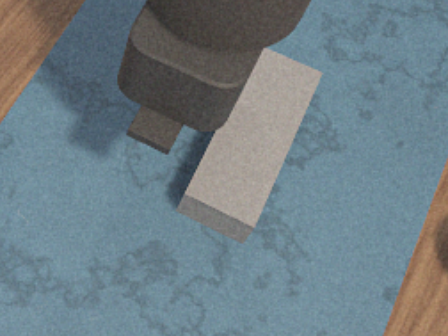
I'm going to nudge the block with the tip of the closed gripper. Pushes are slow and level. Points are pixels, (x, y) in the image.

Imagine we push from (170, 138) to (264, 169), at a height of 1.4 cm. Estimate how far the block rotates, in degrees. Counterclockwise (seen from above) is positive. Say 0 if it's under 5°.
34
